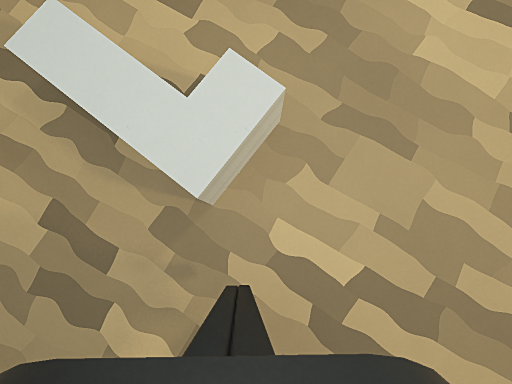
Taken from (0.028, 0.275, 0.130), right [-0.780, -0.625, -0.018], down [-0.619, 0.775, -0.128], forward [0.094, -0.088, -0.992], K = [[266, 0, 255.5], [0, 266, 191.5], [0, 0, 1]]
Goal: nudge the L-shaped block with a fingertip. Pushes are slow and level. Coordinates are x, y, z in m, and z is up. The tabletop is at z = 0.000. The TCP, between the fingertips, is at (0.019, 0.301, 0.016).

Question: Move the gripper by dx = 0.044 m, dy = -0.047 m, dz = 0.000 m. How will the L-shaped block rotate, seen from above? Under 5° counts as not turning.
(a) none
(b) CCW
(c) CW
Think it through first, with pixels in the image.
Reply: The push goes from (238, 289) to (228, 139).
In the image, it goes mostly up.
The center of mass is at (159, 109).
The push's line passes right of the center of mass.
Pushing up, right of the center of mass, turns it counterclockwise.
Answer: b

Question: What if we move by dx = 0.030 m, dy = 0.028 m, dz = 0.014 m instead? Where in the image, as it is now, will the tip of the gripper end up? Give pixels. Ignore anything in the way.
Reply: (120, 307)

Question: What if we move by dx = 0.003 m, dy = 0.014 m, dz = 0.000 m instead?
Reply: (212, 312)

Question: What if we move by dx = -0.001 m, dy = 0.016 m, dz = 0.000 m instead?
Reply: (215, 322)
